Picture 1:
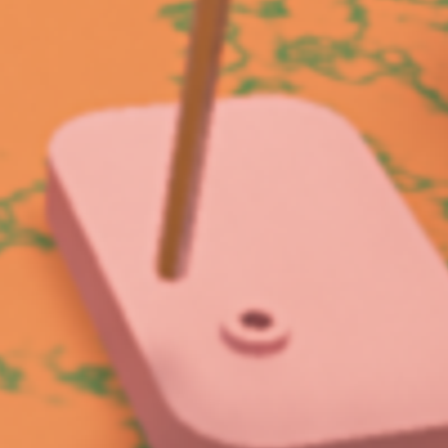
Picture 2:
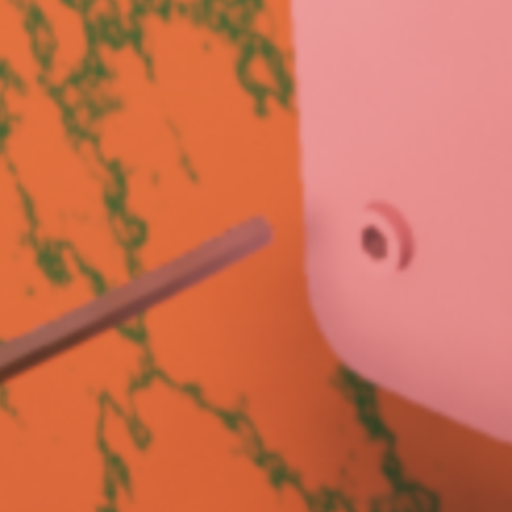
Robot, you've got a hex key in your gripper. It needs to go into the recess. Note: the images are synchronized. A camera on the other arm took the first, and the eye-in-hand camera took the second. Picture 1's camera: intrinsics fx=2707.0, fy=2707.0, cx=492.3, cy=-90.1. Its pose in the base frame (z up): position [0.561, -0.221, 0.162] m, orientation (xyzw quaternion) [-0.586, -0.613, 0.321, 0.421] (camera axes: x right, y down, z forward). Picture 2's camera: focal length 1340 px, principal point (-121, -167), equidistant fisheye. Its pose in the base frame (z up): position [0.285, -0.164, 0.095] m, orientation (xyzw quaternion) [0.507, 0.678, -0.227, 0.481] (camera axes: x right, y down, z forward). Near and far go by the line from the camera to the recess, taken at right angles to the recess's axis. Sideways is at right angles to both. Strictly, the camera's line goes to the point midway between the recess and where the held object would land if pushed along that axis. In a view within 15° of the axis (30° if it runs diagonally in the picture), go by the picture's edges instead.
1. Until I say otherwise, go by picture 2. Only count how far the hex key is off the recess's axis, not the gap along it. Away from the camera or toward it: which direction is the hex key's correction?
Toward the camera.

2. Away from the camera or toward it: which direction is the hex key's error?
Away from the camera.

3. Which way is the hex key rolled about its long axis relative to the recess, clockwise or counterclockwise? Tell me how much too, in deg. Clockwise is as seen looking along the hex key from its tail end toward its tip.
Unclear from this view: somewhere between 22° clockwise and 19° counterclockwise. A closer look or another angle would help.
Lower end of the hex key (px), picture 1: (170, 274)
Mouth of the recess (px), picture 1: (256, 319)
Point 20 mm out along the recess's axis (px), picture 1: (279, 130)
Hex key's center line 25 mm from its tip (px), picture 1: (206, 36)
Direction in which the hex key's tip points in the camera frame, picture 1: [-0.18, 0.86, 0.47]
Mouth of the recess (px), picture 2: (373, 243)
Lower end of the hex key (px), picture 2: (263, 229)
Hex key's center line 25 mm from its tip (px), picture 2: (30, 349)
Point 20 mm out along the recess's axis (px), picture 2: (195, 332)
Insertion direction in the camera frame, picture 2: [0.88, -0.18, 0.43]
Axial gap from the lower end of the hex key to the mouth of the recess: 5 mm
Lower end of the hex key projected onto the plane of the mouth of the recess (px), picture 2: (306, 208)
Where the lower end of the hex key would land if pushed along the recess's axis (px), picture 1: (165, 324)

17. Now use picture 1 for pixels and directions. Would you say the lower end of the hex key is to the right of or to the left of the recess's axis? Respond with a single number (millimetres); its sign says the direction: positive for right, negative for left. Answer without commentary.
-8

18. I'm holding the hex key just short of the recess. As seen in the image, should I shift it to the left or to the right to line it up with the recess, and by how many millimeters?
To the right, 8 mm
